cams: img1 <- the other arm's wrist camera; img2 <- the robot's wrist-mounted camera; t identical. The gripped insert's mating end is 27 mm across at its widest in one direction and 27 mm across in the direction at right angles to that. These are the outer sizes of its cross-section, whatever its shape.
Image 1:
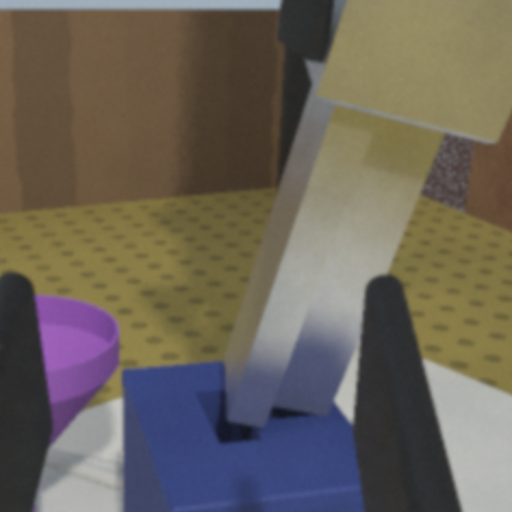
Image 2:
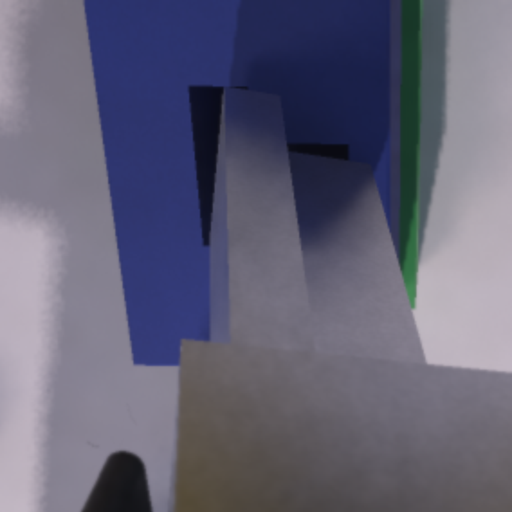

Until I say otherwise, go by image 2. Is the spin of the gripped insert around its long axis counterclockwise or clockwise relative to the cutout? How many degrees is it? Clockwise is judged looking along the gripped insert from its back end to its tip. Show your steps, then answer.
Across its tip, its midline runs from (216, 163) to (366, 185)
Matched to the cutout, that would run from (216, 177) to (367, 171)
So it's rolled about 11° clockwise
Answer: 11 degrees clockwise
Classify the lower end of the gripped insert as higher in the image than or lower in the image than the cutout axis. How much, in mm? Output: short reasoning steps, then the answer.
Tip at (292, 174), cutout at (272, 170)
Gap along the axis ≈ 3.9 mm
Pushed straight in, it lands at (295, 170)
Its miss has a component of 0.3 px toward the bottom of the picture
Scale that way ≈ 5.67 px/mm
Offset = 0.3 / 5.67 = 0.1 mm
Answer: 0.1 mm lower
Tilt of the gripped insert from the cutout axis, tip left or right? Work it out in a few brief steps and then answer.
Tip at (292, 174)
50 mm back along its center line: (314, 326)
If it were straight, that would be at (243, 247)
The difference has a component of 63.4 px right
At about 7.19 px/mm, that's 63.4 / 7.19 = 8.8 mm
Its back end leans asin(8.8 / 50) = 10° that way, so its tip points left
Answer: Left
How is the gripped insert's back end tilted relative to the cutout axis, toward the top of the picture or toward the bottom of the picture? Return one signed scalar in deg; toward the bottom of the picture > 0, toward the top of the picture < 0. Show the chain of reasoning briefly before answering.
Tip at (292, 174)
50 mm back along its center line: (314, 326)
If it were straight, that would be at (243, 247)
The difference has a component of 82.7 px toward the bottom of the picture
At about 7.08 px/mm, that's 82.7 / 7.08 = 11.7 mm
Its back end leans asin(11.7 / 50) = 14° that way, so its tip points toward the top of the picture
Answer: 14
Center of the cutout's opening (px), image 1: (259, 411)
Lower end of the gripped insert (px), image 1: (276, 396)
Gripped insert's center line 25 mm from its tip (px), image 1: (305, 318)
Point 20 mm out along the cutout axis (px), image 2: (254, 193)
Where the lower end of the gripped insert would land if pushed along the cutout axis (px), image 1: (275, 410)
